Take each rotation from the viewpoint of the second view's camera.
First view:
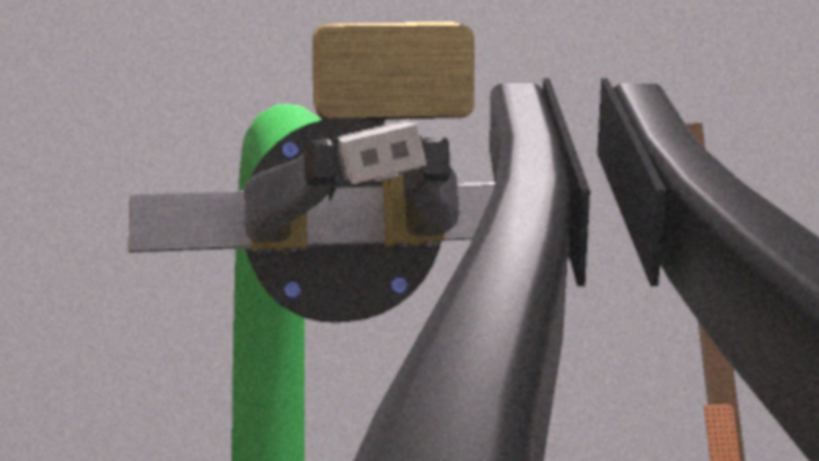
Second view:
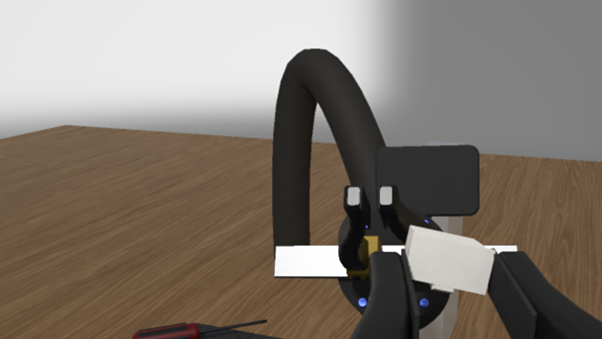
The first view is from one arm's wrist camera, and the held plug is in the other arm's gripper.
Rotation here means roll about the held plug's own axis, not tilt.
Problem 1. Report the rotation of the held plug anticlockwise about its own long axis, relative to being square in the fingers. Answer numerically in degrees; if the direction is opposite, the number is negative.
-12
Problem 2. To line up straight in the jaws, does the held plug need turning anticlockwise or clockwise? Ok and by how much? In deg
12° anticlockwise
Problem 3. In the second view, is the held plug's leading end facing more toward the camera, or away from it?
away
